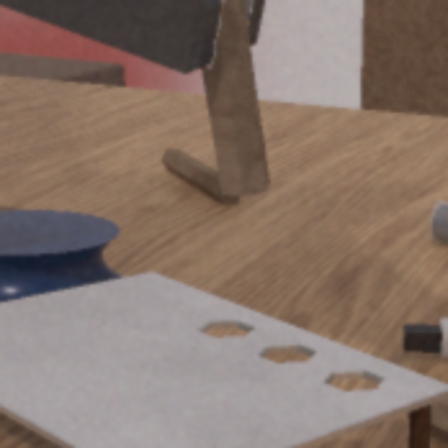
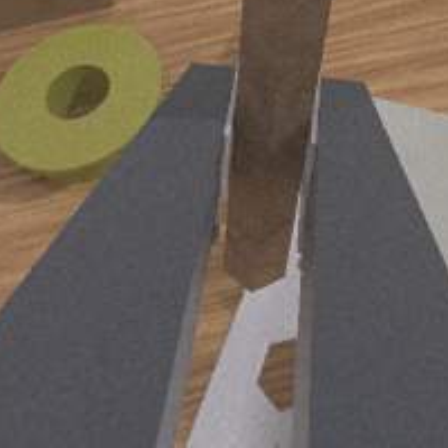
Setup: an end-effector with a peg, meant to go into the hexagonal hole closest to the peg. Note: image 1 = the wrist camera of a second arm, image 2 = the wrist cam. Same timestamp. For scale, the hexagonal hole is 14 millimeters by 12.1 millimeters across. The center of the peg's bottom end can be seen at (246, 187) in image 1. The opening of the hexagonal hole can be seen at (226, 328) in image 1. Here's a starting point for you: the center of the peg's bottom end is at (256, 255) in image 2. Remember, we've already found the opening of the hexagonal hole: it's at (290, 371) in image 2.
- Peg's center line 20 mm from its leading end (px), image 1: (233, 107)
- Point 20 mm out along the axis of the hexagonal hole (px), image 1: (224, 252)
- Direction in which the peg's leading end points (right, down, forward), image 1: [0.05, 0.85, 0.52]
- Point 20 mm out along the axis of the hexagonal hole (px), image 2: (280, 324)
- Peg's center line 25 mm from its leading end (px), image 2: (264, 183)
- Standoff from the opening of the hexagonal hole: 37 mm
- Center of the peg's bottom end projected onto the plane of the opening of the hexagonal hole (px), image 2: (277, 347)
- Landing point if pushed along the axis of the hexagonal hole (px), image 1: (247, 328)
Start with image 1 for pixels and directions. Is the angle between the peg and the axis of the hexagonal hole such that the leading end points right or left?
Right
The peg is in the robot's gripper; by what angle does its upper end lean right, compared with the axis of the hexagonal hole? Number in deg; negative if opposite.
-7.8
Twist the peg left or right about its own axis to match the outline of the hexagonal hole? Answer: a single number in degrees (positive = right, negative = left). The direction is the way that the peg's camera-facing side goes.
-14.7
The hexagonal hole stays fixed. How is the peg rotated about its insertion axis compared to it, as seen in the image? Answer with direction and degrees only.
counterclockwise 14.7 degrees
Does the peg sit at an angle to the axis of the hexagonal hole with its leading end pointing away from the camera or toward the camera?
Away
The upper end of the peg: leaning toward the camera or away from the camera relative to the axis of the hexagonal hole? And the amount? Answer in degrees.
Toward, 7.0 degrees
